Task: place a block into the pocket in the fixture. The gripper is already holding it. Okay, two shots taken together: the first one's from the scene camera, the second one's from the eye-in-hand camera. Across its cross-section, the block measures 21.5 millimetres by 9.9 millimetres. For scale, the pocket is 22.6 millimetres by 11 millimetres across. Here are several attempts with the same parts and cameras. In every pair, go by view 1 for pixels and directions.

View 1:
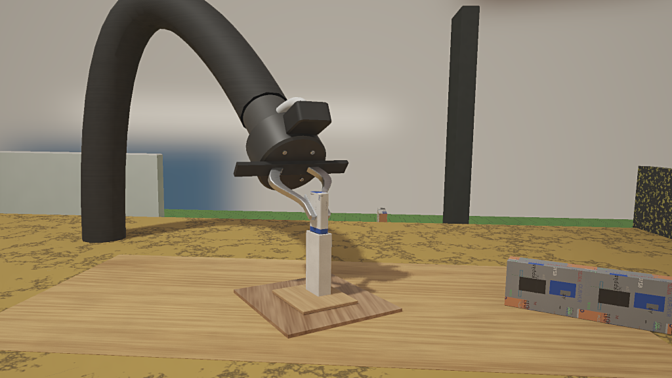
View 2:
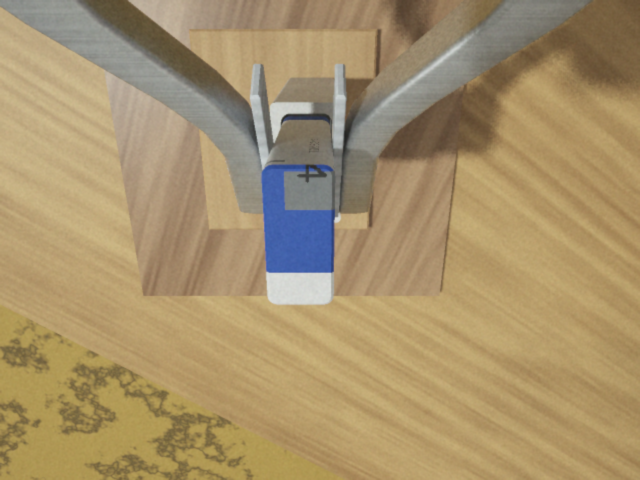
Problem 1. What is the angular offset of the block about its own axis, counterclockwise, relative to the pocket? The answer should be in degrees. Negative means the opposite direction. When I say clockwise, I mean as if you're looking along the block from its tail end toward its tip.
0
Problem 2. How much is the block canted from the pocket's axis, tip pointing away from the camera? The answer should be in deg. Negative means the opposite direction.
0
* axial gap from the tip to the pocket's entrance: 0.2 mm

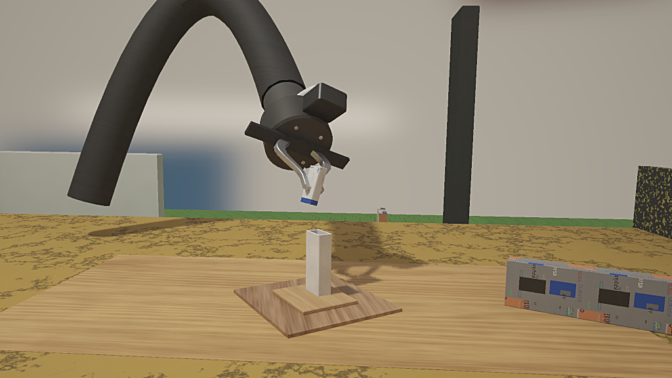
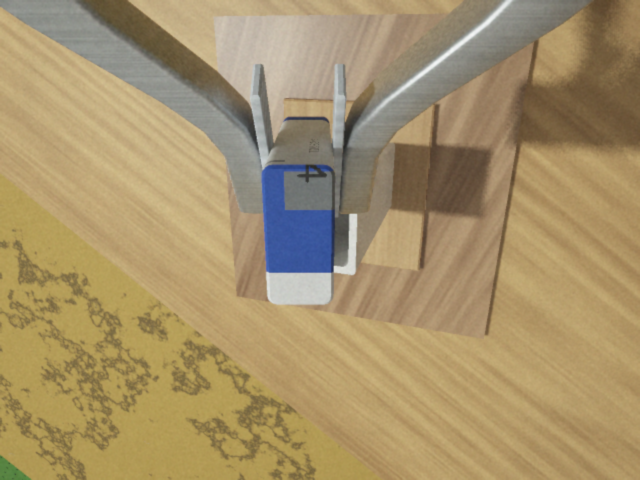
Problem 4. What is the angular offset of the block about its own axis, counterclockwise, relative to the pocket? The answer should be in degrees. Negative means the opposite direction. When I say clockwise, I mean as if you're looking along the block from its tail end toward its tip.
0
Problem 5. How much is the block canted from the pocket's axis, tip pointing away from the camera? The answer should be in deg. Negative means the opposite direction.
-9
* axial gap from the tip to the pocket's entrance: 25.6 mm

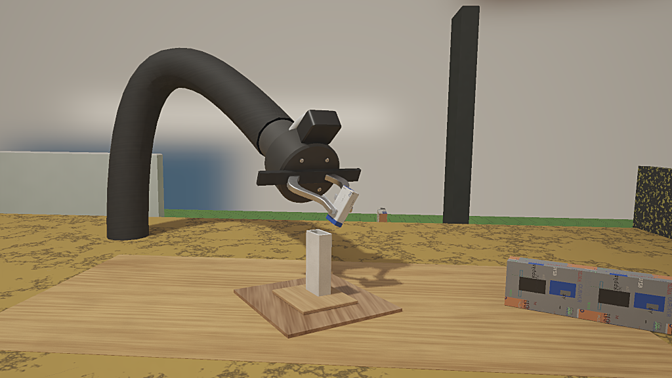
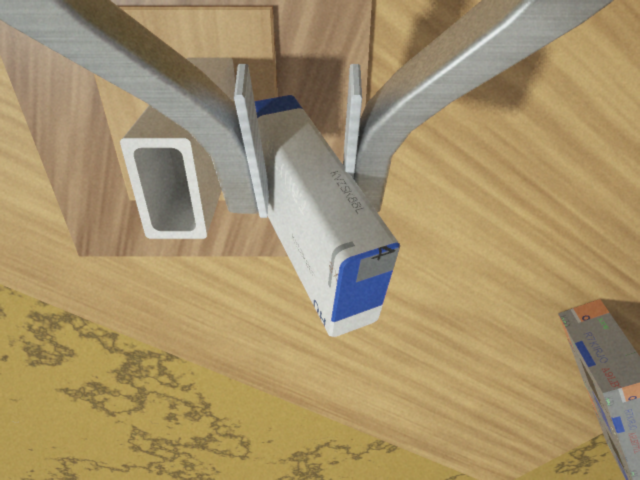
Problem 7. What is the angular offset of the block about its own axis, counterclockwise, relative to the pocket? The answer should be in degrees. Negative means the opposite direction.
-1
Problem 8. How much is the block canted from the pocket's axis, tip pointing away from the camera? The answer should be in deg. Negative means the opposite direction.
-1
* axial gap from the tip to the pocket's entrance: 5.0 mm

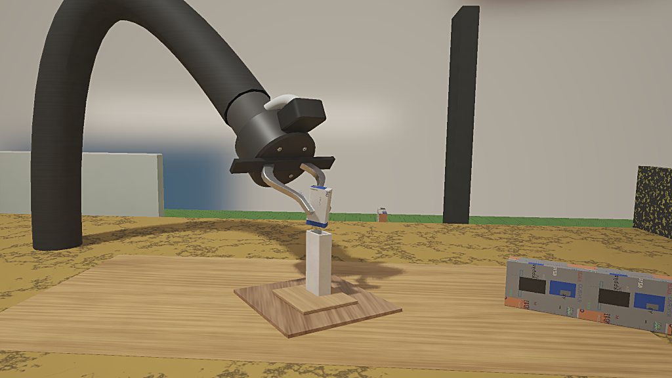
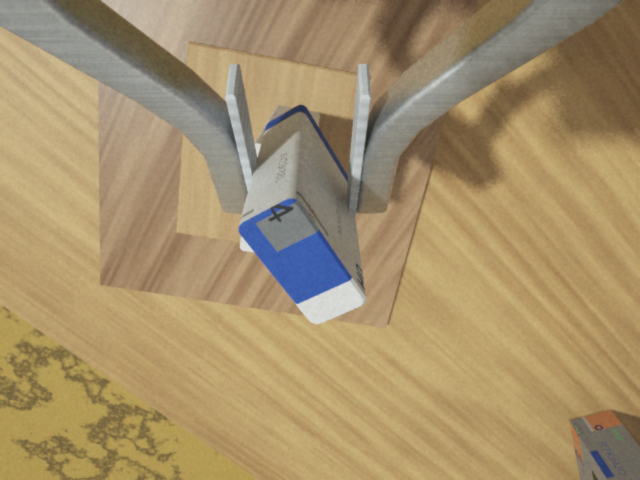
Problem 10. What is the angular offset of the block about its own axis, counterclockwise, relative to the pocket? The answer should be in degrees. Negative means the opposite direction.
+40
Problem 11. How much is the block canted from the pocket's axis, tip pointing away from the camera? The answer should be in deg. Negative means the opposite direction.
+7
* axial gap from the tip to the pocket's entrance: 4.4 mm

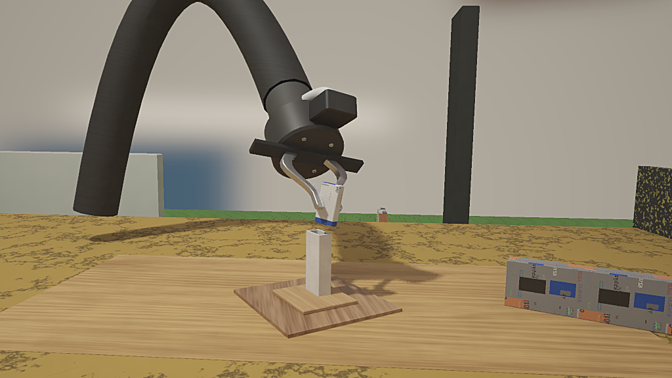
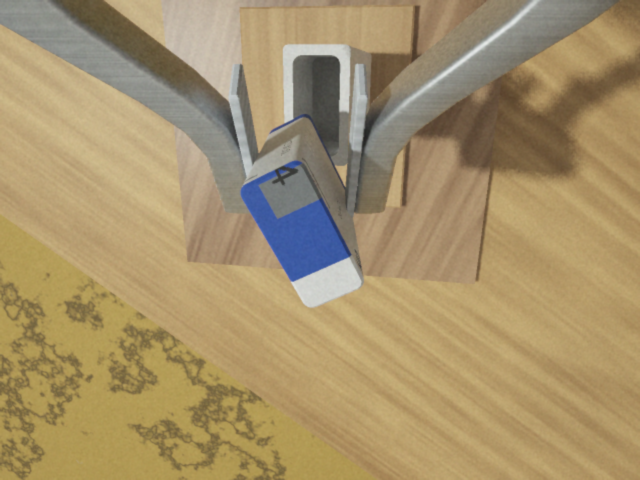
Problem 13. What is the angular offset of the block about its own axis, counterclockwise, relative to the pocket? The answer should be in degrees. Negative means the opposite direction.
+26
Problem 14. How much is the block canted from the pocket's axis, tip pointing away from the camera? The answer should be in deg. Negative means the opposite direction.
-2
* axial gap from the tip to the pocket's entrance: 10.3 mm
